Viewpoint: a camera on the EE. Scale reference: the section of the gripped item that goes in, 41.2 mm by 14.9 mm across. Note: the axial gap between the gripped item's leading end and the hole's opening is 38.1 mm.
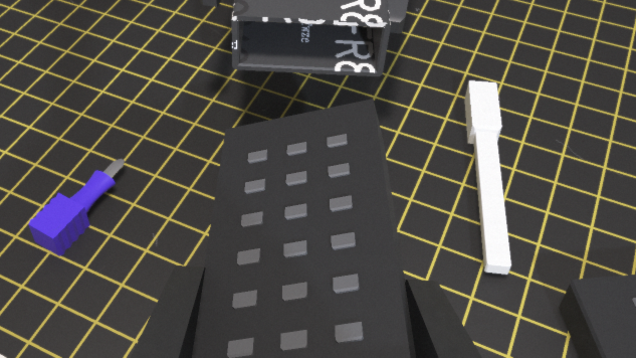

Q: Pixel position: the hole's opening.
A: x=308, y=47

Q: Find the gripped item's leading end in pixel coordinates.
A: x=304, y=134

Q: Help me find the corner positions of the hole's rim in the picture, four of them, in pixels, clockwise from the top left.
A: x=239, y=21, x=382, y=28, x=375, y=71, x=239, y=64

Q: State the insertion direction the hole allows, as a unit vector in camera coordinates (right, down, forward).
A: [0.07, -0.68, 0.73]

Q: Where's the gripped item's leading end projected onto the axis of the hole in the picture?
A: x=307, y=136

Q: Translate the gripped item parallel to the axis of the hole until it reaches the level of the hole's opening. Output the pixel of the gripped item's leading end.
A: x=306, y=45

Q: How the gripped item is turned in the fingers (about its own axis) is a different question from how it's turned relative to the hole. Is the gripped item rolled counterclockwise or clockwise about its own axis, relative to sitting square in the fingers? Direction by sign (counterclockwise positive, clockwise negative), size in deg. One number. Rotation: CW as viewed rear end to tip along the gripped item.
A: 17.4

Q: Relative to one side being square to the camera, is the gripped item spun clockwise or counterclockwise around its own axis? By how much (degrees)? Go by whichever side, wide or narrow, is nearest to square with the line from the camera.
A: Counterclockwise, 14.1°

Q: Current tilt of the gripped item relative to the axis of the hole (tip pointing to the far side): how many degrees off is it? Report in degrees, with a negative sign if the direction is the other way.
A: 11.9

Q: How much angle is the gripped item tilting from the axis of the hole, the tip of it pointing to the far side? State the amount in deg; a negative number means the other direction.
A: 11.9

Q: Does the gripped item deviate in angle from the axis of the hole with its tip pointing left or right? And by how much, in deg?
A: Left, 0.6°

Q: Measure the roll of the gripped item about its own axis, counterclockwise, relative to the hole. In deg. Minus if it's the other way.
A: 17.4

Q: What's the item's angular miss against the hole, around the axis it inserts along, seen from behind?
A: 17.4 degrees counterclockwise
